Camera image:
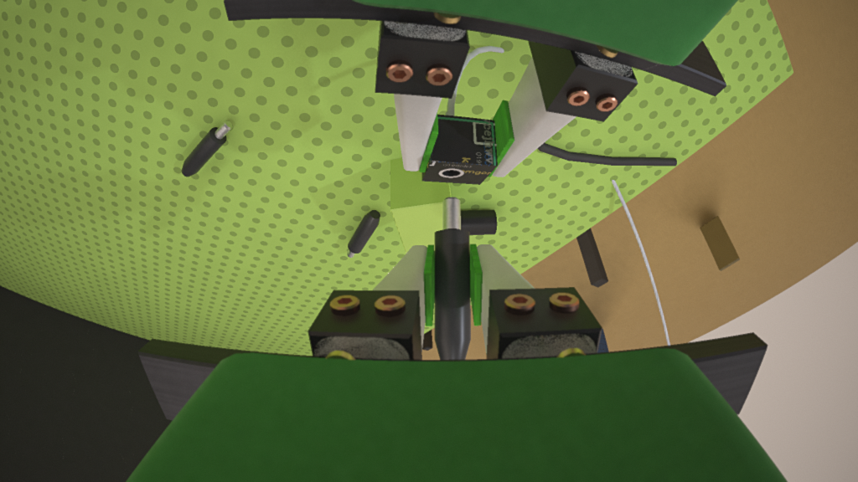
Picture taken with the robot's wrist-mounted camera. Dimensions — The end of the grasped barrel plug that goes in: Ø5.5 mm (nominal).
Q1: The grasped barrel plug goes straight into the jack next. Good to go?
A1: Yes. It's lined up and straight, so push it straight in.
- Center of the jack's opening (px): [451, 173]
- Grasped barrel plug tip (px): [451, 198]
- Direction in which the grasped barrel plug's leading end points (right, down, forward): [0.00, -0.98, 0.19]
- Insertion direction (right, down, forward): [0.00, -0.98, 0.19]
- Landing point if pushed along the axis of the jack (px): [451, 173]
